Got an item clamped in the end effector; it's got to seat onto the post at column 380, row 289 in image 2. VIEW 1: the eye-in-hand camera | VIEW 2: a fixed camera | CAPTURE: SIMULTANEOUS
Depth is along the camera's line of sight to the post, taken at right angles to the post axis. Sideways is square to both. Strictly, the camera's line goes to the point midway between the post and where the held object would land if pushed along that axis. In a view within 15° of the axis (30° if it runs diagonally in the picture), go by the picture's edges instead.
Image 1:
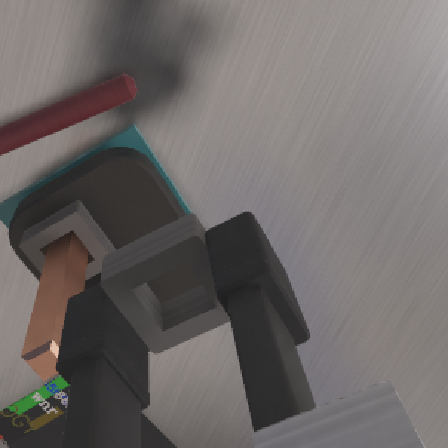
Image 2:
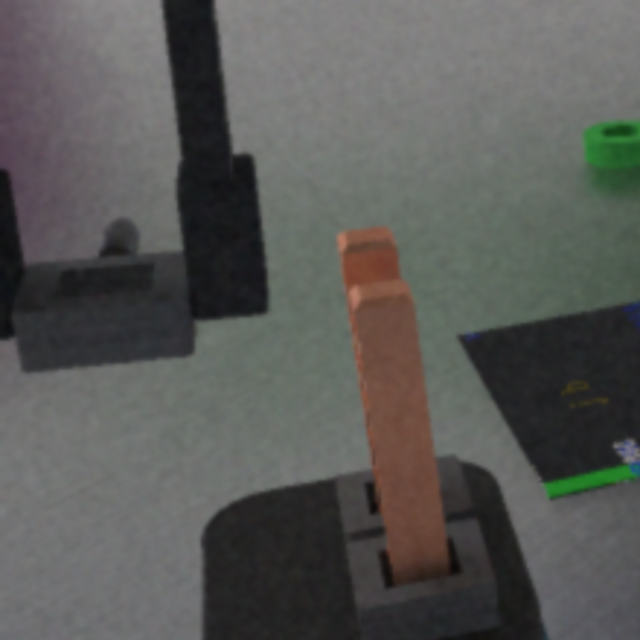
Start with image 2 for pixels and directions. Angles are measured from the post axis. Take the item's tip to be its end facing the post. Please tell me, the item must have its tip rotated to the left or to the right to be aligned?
To the right.
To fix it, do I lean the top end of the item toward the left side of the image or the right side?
Left side
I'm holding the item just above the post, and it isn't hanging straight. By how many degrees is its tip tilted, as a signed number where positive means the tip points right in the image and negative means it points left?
-3°
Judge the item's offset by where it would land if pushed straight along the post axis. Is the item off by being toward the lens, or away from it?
Toward the lens, 5.3 mm.
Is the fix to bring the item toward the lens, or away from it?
Away from the lens, 5.3 mm.
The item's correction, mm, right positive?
36.2 mm
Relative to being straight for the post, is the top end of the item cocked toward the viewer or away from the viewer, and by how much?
Away from the viewer, 2°
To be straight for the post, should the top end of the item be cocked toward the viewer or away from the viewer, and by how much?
Toward the viewer, 2°
